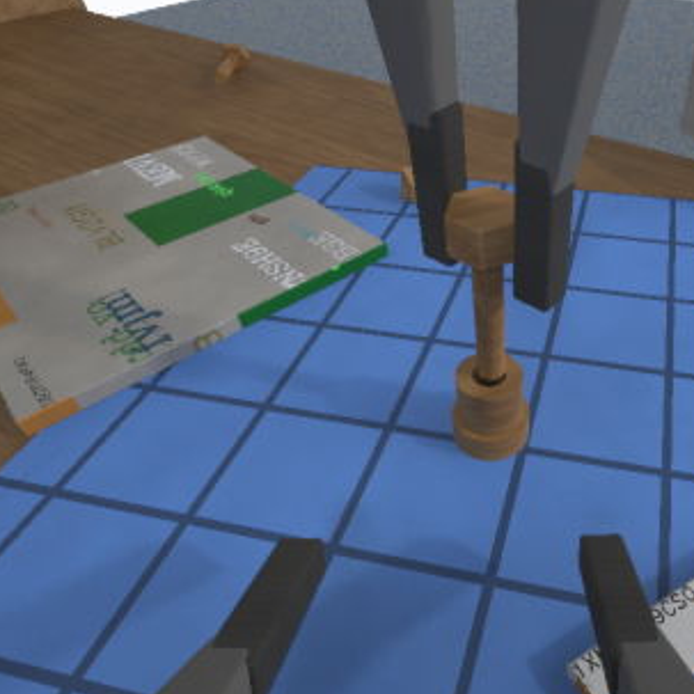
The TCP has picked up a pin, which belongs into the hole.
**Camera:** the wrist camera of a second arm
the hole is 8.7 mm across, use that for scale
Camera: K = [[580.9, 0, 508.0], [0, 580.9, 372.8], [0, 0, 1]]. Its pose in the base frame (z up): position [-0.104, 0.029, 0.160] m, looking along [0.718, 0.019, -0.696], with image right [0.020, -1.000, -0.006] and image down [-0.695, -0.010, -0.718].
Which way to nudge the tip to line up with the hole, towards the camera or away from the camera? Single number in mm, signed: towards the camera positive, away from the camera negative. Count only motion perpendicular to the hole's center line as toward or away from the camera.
1.3

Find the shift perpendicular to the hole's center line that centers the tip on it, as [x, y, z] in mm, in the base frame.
[-1.3, 0.7, 0.0]

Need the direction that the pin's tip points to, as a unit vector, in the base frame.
[0.04, 0.00, -1.00]

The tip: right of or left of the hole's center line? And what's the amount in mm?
0.8 mm right

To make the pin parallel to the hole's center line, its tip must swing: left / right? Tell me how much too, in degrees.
0°

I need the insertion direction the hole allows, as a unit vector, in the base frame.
[0.00, 0.00, -1.00]

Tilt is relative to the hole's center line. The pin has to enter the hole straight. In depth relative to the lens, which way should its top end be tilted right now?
Away from the lens

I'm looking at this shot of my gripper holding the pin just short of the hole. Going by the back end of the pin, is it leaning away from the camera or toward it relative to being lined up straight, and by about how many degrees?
Toward the camera, 2°
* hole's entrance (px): [488, 374]
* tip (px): [491, 369]
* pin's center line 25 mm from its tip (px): [488, 299]
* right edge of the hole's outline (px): [504, 373]
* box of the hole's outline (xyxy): [473, 363, 504, 385]
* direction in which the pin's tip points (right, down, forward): [0.01, 0.69, 0.73]

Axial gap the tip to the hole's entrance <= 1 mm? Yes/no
yes
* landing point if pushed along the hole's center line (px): [491, 371]
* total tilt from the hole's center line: 2°
